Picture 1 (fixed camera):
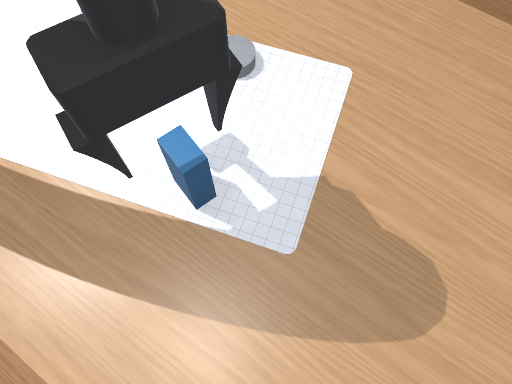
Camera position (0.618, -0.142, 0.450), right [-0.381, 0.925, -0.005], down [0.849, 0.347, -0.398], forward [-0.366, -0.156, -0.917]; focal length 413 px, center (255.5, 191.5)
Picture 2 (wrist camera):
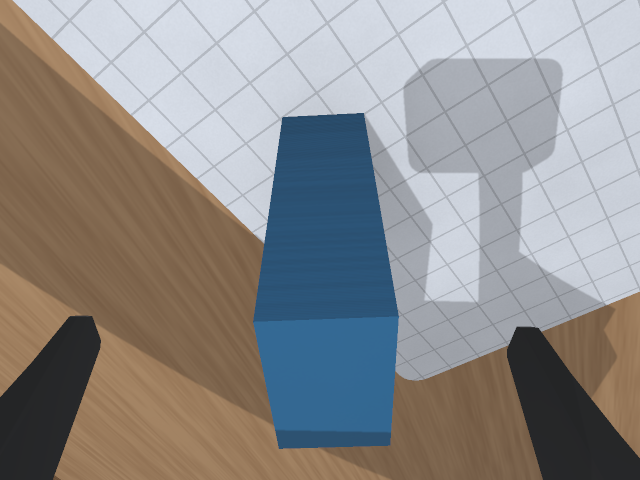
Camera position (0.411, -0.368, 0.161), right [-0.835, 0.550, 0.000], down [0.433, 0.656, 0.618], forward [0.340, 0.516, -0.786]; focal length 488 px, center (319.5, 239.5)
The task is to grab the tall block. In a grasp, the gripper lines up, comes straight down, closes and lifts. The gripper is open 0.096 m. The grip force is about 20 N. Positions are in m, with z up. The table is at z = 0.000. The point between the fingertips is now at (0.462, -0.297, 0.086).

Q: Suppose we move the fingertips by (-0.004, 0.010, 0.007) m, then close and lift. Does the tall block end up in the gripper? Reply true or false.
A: true

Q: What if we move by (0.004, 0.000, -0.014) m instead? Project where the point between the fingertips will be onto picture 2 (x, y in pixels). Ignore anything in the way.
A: (294, 298)
